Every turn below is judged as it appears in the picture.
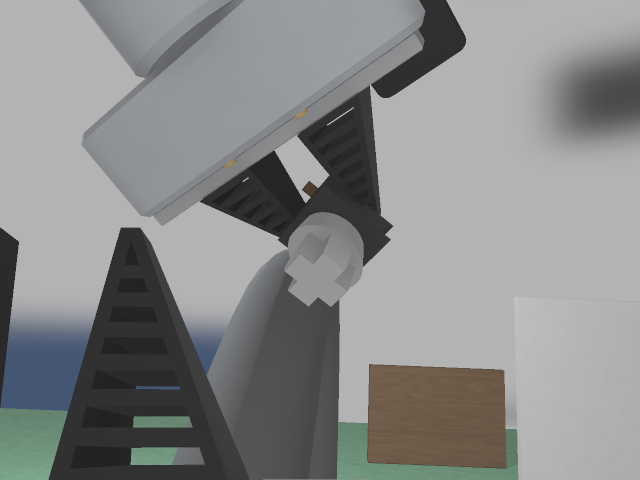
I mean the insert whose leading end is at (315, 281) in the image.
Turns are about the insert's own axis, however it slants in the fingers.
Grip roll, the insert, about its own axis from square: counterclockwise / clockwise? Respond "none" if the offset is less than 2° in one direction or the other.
counterclockwise
